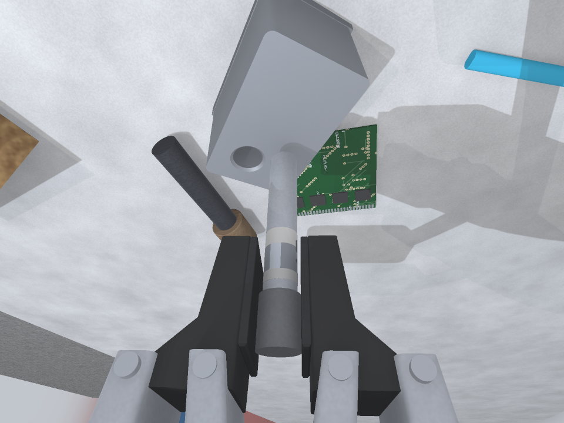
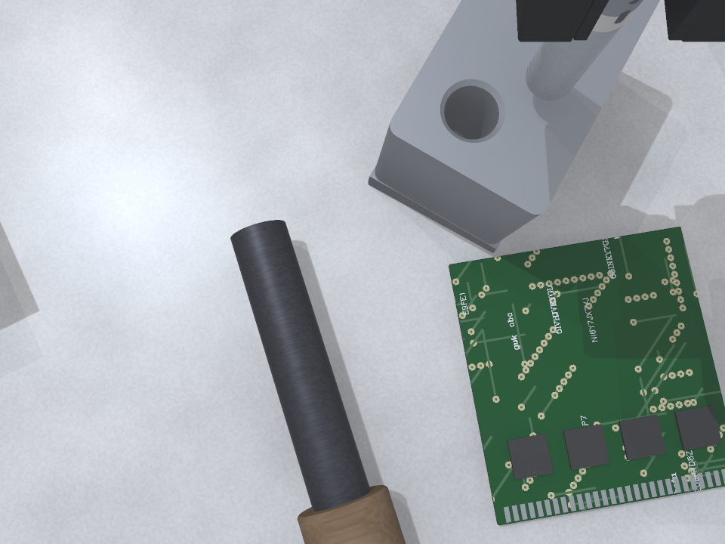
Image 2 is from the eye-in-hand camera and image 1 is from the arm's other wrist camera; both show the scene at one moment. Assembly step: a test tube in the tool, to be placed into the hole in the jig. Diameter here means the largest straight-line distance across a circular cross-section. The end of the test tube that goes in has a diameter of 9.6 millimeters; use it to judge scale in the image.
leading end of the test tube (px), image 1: (283, 159)
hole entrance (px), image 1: (247, 159)
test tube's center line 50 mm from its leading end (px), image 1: (280, 290)
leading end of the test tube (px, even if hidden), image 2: (548, 79)
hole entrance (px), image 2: (472, 110)
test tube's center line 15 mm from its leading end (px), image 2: (569, 48)
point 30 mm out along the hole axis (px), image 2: (512, 47)
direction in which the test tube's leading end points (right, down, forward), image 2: [0.00, 0.10, 0.99]
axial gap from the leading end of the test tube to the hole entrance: 6 mm
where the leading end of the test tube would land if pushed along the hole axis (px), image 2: (538, 91)
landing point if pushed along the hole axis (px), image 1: (283, 148)
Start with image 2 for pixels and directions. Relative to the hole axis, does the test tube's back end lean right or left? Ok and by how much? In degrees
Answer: left, 4°
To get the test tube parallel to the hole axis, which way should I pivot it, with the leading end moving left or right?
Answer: left
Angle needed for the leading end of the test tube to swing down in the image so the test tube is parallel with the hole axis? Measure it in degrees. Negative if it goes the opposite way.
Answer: +1
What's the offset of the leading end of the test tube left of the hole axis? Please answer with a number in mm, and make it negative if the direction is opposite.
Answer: -14
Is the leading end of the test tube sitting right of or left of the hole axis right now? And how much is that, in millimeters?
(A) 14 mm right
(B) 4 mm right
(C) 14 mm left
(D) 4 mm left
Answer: A
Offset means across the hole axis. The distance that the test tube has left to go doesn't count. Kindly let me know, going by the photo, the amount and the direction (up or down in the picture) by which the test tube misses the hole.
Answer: Up, 5 mm
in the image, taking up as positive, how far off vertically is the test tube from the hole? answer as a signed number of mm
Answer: +5 mm
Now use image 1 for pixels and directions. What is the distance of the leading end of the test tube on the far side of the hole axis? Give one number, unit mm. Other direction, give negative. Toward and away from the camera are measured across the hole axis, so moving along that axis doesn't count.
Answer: -6
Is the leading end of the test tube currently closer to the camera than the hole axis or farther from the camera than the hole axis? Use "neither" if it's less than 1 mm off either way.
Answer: closer
